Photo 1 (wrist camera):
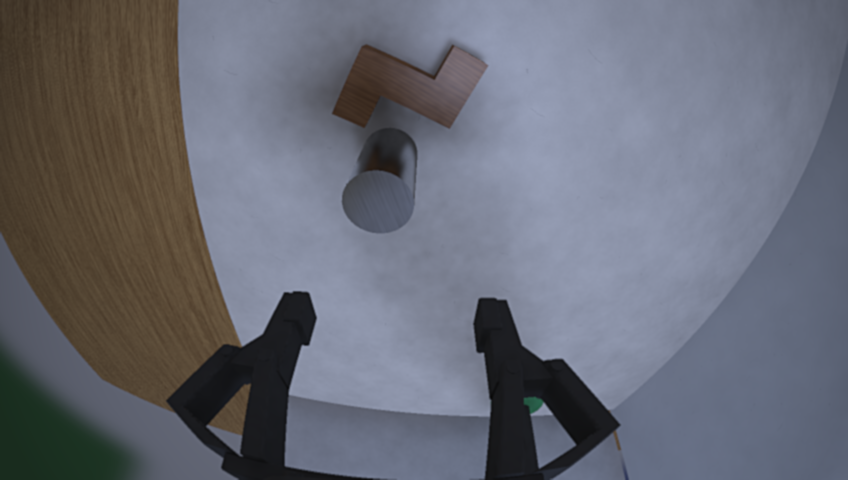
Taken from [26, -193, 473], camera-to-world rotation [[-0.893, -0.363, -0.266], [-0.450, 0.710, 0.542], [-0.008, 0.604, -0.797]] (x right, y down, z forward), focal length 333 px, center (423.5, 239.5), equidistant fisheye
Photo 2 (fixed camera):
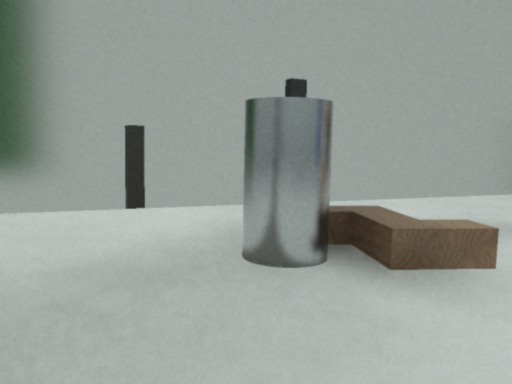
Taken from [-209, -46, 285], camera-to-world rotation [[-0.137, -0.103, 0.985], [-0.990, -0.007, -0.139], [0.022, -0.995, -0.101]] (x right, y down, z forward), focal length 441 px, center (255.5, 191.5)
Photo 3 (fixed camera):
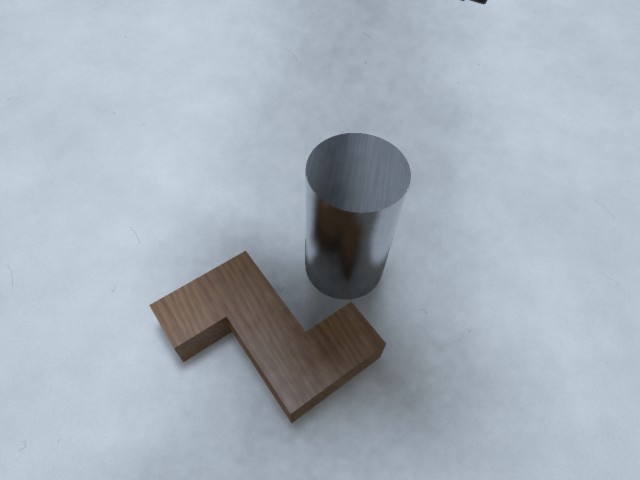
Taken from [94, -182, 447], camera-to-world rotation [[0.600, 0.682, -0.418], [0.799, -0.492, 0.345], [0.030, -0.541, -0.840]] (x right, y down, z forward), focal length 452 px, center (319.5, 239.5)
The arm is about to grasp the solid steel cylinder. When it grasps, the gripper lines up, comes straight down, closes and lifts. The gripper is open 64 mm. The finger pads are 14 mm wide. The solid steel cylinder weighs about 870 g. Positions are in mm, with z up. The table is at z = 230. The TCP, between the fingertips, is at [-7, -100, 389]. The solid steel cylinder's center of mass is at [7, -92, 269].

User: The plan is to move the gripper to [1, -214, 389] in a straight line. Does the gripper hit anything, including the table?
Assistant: No
